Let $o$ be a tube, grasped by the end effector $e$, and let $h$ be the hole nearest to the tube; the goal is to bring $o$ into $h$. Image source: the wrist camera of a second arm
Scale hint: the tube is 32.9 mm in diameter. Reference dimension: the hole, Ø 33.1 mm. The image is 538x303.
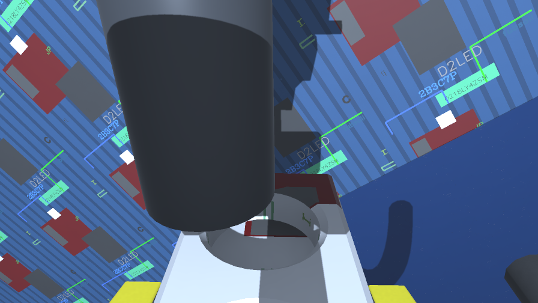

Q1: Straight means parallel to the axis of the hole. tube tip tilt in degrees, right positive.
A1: 2
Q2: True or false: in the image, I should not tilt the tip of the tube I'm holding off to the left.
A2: False
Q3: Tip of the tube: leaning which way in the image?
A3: Right
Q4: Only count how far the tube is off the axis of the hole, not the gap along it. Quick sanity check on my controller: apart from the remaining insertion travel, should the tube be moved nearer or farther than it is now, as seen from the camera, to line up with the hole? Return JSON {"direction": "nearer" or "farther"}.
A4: {"direction": "farther"}
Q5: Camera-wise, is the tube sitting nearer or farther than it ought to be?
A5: nearer
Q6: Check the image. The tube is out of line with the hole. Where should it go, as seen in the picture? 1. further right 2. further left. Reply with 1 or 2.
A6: 1
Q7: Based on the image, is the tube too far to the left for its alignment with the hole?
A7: Yes
